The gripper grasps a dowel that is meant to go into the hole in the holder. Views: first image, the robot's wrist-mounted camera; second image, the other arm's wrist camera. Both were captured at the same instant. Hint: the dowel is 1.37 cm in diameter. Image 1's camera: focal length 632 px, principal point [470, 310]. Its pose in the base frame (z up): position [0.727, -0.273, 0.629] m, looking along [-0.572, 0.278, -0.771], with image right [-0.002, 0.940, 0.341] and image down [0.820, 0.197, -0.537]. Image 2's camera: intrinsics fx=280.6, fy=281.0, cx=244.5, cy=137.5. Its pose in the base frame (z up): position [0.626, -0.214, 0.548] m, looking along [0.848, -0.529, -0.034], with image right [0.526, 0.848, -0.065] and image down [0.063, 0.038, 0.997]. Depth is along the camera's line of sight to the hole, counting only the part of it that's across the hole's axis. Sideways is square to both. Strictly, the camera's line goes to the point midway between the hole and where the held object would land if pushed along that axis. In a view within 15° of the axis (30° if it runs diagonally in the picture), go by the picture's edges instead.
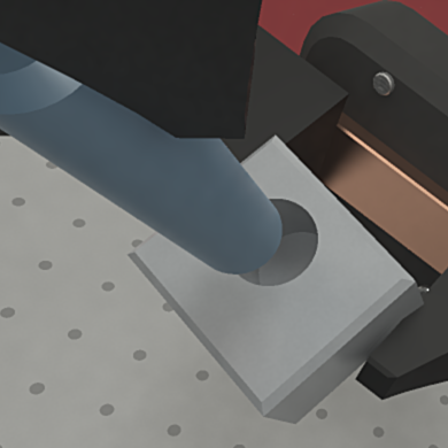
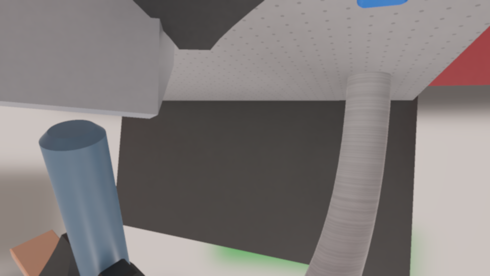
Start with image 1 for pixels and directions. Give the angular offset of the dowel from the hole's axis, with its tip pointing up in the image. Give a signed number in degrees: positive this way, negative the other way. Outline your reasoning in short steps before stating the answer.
Tip at [241, 235]
30 mm back along its center line: [155, 156]
If it were straight, that would be at [141, 139]
The difference has a component of 16.4 px down in the image
At about 8.17 px/mm, that's 16.4 / 8.17 = 2.0 mm
Its back end leans asin(2.0 / 30) = 4° that way, so its tip points up in the image
Answer: 4

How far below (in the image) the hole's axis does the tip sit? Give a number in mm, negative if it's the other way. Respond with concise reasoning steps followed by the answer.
Tip at [241, 235], hole at [272, 241]
Gap along the axis ≈ 11.1 mm
Pushed straight in, it lands at [265, 257]
Its miss has a component of 16.3 px down in the image
Scale that way ≈ 5.4 px/mm
Offset = 16.3 / 5.4 = 3.0 mm
Answer: 3.0

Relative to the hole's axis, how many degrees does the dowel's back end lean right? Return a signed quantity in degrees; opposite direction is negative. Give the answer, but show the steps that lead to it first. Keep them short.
Tip at [241, 235]
30 mm back along its center line: [155, 156]
If it were straight, that would be at [141, 139]
The difference has a component of 15.0 px right
At about 8.82 px/mm, that's 15.0 / 8.82 = 1.7 mm
Its back end leans asin(1.7 / 30) = 3° that way, so its tip points left
Answer: 3

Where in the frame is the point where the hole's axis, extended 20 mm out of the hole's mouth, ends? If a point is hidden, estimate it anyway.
[226, 193]

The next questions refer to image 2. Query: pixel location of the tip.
[72, 128]

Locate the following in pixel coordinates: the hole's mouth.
[51, 84]

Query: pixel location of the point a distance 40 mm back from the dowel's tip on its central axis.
[101, 248]

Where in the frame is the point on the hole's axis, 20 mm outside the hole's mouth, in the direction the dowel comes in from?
[64, 166]

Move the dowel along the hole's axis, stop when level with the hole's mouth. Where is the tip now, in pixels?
[65, 81]
